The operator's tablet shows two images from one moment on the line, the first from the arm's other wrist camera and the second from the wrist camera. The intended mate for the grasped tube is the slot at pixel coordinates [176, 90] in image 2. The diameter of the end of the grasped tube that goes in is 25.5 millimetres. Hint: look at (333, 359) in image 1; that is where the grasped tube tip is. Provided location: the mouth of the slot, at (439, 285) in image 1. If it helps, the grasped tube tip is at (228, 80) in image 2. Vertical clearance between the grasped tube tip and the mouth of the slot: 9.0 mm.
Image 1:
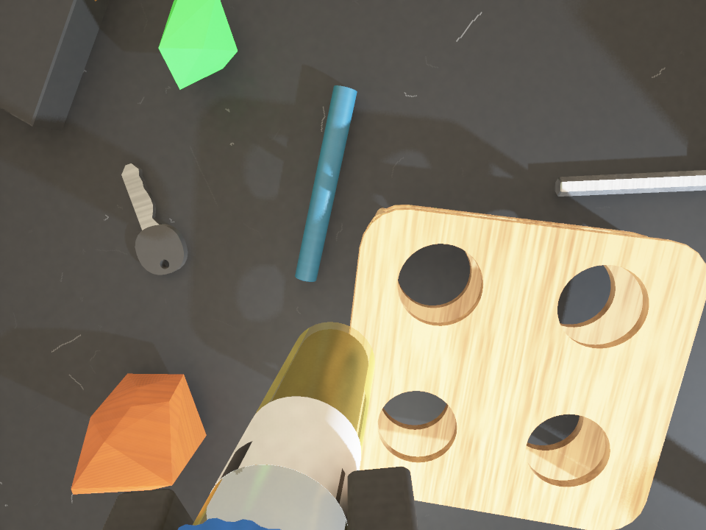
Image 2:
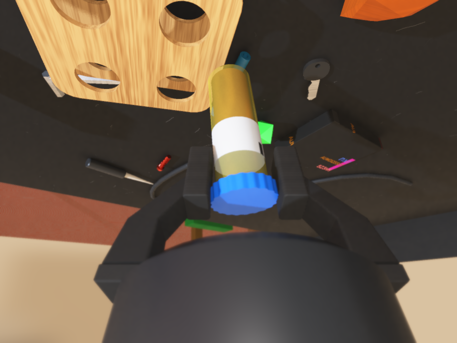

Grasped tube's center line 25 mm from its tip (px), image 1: (317, 407)
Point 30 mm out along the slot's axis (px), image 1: (453, 314)
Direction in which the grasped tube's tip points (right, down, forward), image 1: [0.13, -0.28, 0.95]
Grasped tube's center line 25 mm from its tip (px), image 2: (232, 111)
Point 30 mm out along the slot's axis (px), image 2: (174, 127)
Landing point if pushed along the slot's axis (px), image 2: (228, 69)
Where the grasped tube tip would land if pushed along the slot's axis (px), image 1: (337, 347)
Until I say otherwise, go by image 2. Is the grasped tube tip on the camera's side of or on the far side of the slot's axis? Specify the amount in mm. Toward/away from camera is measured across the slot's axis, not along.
20 mm to the camera's side
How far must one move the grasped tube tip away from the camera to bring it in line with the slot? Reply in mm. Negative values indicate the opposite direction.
20
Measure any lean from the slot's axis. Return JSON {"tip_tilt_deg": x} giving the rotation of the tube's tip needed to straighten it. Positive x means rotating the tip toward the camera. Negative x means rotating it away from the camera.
{"tip_tilt_deg": 5.1}
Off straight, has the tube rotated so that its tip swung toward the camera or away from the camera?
Away from the camera
